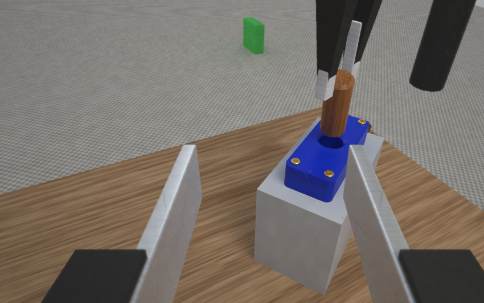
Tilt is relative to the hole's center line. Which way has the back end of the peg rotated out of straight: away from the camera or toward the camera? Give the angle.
Toward the camera, 18°
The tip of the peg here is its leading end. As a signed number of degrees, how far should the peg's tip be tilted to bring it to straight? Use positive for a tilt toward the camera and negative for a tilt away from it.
+18°
